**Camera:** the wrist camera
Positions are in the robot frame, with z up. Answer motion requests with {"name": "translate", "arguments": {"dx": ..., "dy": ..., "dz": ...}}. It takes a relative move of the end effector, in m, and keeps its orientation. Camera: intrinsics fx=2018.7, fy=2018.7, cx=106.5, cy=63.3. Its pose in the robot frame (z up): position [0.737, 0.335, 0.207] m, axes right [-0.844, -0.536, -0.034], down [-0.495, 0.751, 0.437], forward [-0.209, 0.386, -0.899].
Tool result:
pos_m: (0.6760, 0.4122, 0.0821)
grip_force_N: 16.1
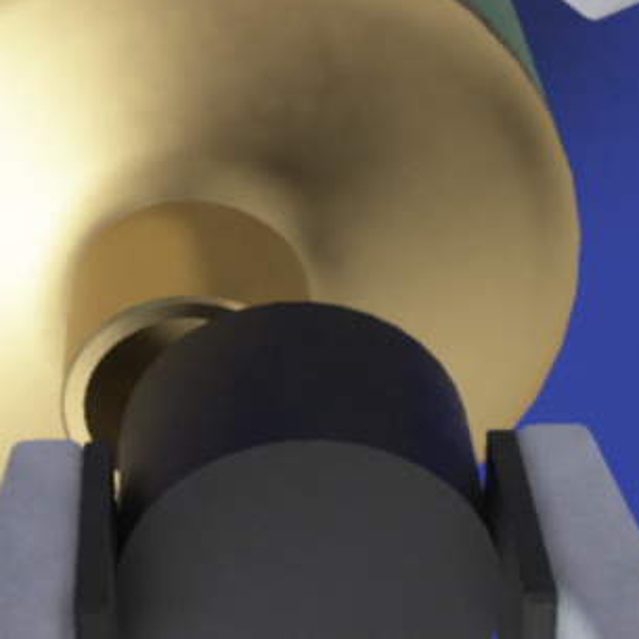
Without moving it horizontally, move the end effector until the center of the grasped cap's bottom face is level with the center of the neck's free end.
{"name": "translate", "arguments": {"dx": 0.0000, "dy": 0.0000, "dz": -0.0062}}

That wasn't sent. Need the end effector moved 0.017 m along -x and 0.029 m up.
{"name": "translate", "arguments": {"dx": -0.0170, "dy": 0.0000, "dz": 0.0290}}
